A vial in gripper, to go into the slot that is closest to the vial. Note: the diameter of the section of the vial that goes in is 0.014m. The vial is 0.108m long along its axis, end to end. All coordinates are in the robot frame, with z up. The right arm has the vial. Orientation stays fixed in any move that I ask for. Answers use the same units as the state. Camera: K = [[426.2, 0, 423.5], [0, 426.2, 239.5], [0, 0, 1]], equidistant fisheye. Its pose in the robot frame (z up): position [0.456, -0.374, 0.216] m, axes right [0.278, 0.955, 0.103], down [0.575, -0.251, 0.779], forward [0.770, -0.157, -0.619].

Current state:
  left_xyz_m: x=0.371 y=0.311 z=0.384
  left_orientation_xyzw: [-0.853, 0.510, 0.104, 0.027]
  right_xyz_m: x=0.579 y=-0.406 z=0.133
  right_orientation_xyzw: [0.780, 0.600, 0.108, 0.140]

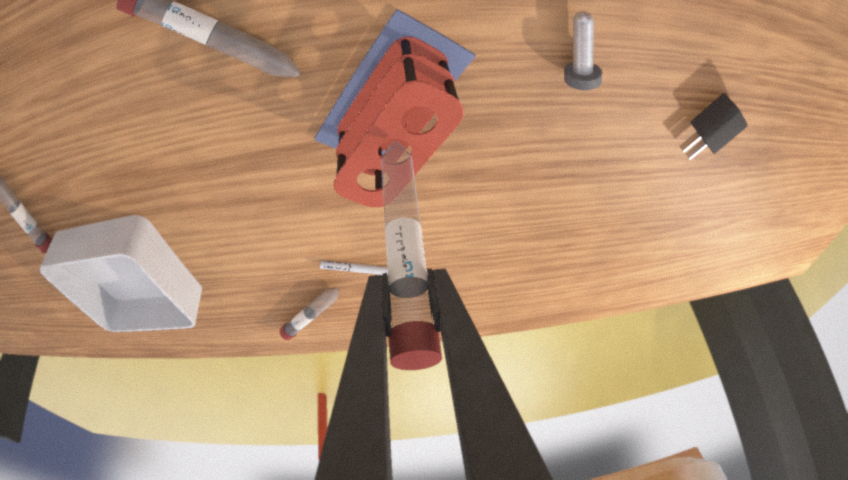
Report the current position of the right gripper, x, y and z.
x=0.579 y=-0.406 z=0.133
